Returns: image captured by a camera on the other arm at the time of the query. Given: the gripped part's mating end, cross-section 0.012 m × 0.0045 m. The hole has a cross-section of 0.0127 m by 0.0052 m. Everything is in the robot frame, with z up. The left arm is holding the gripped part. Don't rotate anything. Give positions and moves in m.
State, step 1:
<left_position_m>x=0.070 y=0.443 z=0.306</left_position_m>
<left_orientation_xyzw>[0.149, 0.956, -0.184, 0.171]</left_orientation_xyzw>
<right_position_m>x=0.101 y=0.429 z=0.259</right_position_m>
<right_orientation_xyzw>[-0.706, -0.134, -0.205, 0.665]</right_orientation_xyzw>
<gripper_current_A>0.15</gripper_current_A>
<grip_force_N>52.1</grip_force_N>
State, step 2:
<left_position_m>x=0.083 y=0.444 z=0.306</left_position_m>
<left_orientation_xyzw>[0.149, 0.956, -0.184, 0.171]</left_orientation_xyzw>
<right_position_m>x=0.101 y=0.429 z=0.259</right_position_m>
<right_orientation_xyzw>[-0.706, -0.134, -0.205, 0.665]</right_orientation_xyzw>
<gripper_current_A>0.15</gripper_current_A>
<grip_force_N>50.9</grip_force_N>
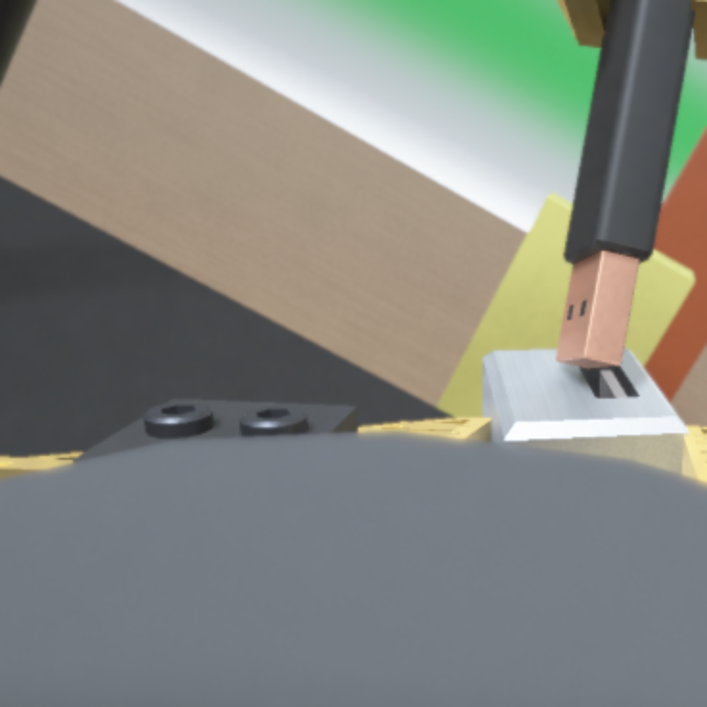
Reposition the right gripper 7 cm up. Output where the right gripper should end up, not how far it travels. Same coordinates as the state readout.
x=0.101 y=0.429 z=0.329
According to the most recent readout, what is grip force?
50.9 N
